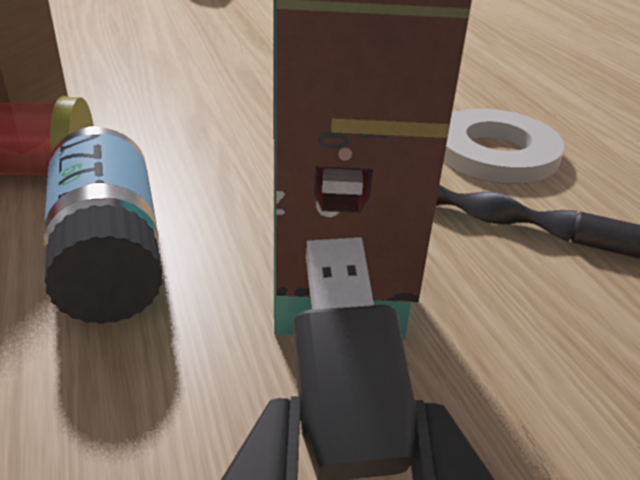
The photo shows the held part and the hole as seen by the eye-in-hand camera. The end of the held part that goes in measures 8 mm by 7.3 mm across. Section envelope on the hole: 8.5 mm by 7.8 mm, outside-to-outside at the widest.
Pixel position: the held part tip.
(332, 251)

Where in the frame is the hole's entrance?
(342, 190)

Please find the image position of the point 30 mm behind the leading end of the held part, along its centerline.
(362, 453)

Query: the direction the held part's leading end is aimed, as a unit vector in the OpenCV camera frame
[-0.11, -0.83, 0.55]

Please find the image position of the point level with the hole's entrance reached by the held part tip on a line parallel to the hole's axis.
(333, 211)

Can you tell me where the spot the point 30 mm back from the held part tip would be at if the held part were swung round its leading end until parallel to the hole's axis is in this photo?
(329, 412)

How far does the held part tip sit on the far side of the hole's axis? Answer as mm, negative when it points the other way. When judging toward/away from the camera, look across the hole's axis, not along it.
4

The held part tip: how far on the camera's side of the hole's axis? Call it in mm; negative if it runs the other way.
-4

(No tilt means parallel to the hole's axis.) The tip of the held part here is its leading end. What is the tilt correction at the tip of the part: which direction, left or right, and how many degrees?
Right, 7.7°

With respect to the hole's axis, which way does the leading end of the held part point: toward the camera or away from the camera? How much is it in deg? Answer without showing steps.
toward, 20.2 degrees

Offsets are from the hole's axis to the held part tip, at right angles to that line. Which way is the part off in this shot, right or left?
It's off to the left.

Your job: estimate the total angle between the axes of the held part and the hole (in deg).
21.6 degrees
